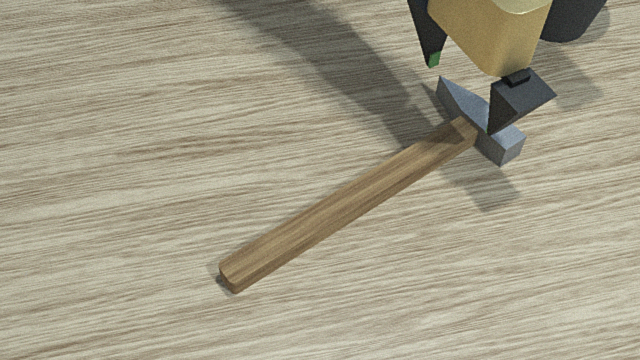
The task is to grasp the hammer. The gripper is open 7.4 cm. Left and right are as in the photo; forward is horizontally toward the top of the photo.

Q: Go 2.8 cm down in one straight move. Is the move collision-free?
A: Yes.
